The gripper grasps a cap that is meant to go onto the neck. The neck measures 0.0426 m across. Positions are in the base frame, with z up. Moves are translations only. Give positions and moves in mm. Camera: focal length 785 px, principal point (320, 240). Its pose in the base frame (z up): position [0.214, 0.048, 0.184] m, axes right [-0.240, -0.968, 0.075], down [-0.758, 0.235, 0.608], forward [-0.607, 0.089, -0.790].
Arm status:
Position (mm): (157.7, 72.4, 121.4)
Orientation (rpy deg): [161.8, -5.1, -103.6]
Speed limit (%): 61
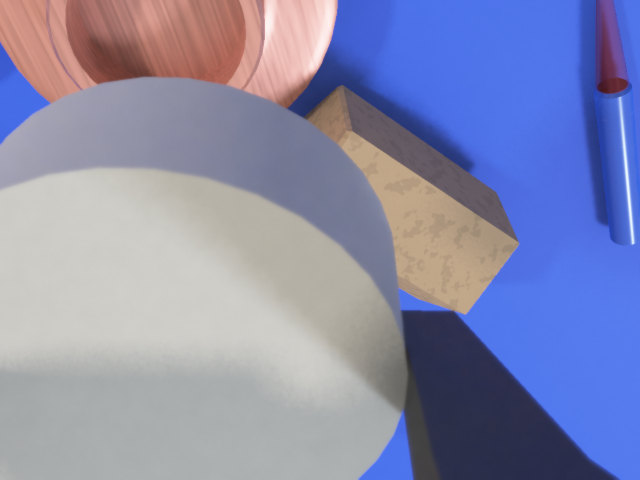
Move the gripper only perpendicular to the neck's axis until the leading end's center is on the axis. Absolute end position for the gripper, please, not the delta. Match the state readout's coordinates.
(156.1, 84.0, 121.4)
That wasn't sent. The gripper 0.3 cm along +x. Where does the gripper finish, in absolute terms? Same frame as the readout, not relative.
(160.7, 72.4, 121.4)
